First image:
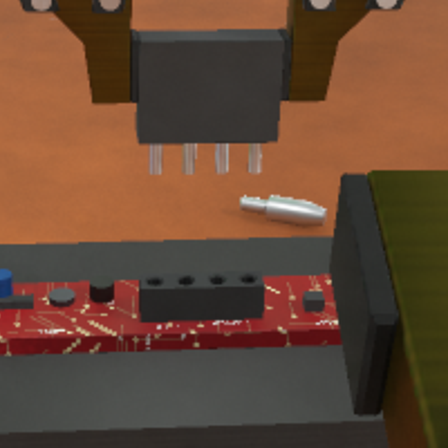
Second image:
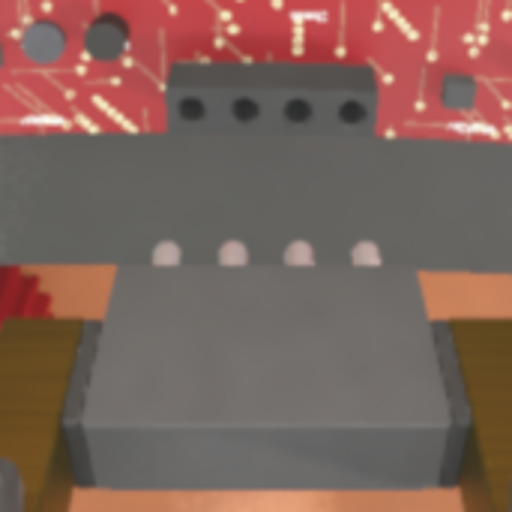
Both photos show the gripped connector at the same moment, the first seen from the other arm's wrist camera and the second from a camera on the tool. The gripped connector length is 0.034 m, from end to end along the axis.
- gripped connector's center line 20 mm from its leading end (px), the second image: (266, 360)
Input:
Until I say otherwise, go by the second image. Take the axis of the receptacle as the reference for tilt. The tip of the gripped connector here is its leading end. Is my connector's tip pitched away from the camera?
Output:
Yes.
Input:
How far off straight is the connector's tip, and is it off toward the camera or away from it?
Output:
2.4°, away from the camera
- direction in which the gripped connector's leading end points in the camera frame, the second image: [0.00, -0.64, 0.77]
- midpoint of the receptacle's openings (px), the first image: (201, 279)
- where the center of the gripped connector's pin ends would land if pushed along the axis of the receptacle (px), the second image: (269, 128)
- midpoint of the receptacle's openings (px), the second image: (271, 111)
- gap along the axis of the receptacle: 32.0 mm
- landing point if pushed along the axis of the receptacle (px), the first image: (201, 285)
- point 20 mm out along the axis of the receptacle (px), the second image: (269, 180)
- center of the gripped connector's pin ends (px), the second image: (266, 252)
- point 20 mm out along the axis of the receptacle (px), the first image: (203, 210)
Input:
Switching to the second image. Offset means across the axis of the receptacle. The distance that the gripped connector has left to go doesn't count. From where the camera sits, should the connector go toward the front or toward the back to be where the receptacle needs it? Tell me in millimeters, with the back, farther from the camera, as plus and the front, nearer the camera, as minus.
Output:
-2.8 mm
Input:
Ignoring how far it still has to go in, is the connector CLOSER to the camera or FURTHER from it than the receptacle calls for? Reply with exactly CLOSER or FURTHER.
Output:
FURTHER
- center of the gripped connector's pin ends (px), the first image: (204, 171)
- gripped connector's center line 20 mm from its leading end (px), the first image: (207, 93)
